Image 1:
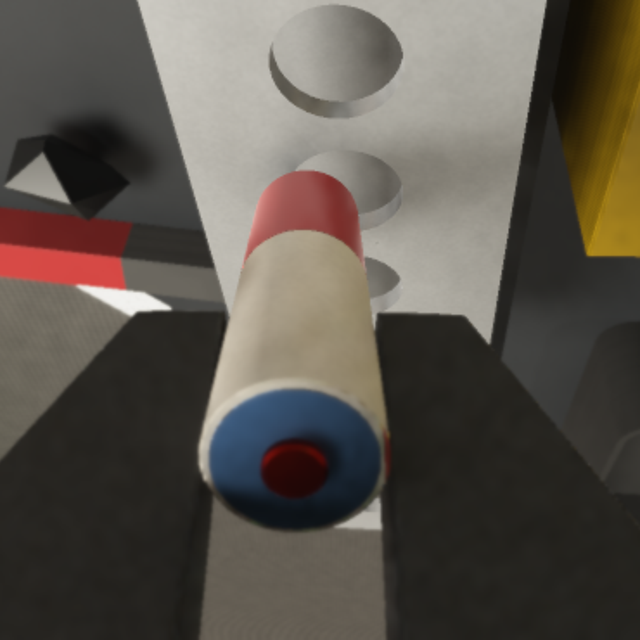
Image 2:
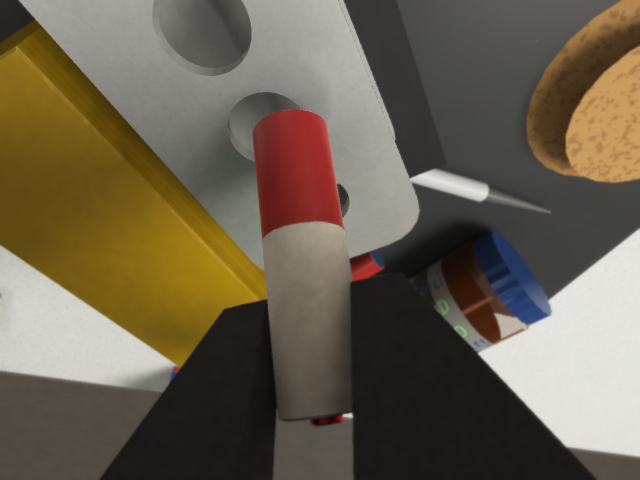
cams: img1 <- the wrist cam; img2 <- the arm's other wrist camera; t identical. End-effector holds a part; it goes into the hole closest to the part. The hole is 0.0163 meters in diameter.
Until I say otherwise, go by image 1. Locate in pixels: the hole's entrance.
(345, 193)

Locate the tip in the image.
(306, 218)

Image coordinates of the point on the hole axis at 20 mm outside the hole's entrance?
(336, 307)

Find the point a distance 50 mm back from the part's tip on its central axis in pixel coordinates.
(294, 462)

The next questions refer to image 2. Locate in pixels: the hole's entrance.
(268, 130)

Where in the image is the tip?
(290, 132)

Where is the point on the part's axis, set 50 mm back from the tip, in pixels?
(326, 414)

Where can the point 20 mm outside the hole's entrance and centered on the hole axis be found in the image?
(263, 192)

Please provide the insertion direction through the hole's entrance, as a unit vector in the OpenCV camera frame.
[-0.05, -0.70, 0.71]

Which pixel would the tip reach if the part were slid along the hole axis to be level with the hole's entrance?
(290, 119)

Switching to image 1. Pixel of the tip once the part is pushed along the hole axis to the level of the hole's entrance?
(309, 194)

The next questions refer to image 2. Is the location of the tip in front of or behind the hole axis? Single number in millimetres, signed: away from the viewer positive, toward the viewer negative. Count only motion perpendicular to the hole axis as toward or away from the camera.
-2.8

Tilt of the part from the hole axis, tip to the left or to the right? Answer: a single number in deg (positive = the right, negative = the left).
-8

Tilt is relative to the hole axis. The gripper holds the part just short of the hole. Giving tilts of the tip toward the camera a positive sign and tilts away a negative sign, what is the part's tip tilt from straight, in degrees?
+25°

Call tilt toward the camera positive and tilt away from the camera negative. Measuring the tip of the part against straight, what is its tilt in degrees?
+25°

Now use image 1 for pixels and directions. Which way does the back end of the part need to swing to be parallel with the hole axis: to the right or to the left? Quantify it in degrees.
left, 2°

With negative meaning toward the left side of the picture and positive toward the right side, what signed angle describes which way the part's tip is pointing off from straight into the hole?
-2°

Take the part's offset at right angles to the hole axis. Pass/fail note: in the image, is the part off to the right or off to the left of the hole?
Off to the left

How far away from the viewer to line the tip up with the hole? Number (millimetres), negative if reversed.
-0.9

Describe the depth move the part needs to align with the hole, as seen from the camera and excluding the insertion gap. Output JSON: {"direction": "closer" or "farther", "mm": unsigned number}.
{"direction": "closer", "mm": 0.9}
